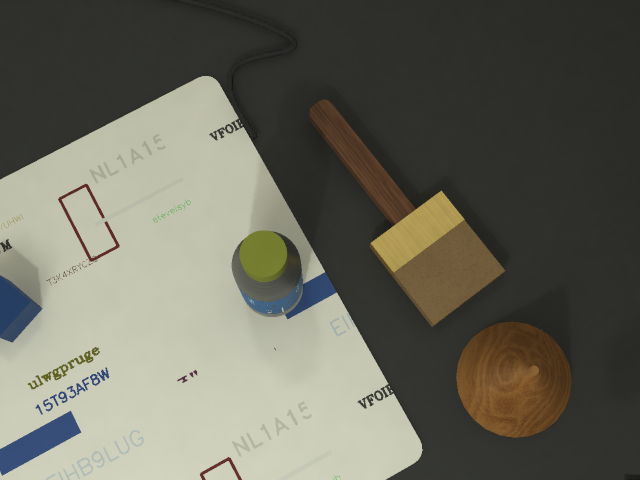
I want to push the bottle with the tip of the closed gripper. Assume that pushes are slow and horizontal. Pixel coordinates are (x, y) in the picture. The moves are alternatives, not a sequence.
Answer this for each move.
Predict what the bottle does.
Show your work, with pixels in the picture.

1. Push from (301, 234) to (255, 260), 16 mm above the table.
Center of mass: (268, 273)
The push is 16 mm up, and the edge of the base is 21 mm past the center of mass.
Tipping takes table friction over about 1.3, and most tables have less.
Answer: It slides along, and stays upright.

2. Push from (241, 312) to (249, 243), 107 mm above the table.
Center of mass: (268, 273)
The push is 107 mm up, and the edge of the base is 21 mm past the center of mass.
Tipping takes table friction over about 0.2, and most tables have more.
Answer: It starts to tip over.

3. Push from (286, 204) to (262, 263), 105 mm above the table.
Center of mass: (268, 273)
The push is 105 mm up, and the edge of the base is 21 mm past the center of mass.
Tipping takes table friction over about 0.2, and most tables have more.
Answer: It starts to tip over.

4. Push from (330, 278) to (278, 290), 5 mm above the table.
Center of mass: (268, 273)
The push is 5 mm up, and the edge of the base is 22 mm past the center of mass.
Tipping takes table friction over about 4.4, and most tables have less.
Answer: It slides along, and stays upright.

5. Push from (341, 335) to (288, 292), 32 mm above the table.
Center of mass: (268, 273)
The push is 32 mm up, and the edge of the base is 21 mm past the center of mass.
Tipping takes table friction over about 0.7, and most tables have less.
Answer: It slides along, and stays upright.
